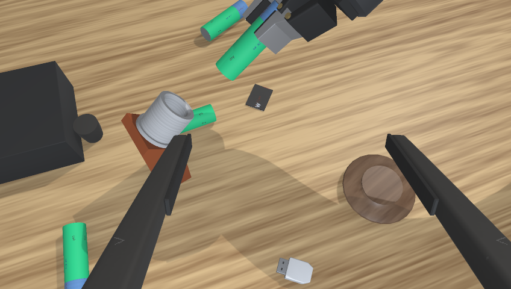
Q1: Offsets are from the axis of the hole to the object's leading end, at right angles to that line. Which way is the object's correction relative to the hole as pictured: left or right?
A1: Left

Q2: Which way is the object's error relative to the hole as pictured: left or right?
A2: Right

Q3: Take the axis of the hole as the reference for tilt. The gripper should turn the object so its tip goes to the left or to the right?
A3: So the tip goes to the right.

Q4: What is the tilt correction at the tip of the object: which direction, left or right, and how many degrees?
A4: Right, 2.8°

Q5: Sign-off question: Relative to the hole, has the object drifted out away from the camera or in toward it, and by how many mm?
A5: Out away from the camera, 18.2 mm
